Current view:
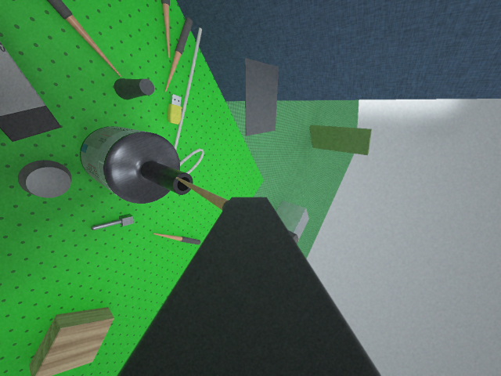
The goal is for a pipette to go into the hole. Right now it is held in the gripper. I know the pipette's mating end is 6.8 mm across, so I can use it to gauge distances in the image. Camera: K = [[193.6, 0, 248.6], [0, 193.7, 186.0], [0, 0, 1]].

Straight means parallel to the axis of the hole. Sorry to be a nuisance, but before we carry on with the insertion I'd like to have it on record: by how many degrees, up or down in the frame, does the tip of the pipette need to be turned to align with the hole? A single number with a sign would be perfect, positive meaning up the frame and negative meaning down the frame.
-5°
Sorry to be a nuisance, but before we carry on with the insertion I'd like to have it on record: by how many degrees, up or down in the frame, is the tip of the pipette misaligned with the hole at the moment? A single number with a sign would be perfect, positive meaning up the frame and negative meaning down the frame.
+5°
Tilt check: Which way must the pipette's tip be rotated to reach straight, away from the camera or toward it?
The tip must be rotated 3° away from the camera.
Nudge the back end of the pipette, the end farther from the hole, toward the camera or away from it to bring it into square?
Toward the camera
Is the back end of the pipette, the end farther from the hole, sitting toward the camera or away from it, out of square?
Away from it
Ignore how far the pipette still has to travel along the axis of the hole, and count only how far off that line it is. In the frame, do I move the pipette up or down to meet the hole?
down
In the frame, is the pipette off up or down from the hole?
up
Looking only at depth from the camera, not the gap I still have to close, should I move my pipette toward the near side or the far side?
Toward the far side.
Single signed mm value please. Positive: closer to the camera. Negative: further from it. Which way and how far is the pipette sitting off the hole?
8
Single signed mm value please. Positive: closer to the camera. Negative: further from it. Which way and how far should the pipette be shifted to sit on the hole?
-8
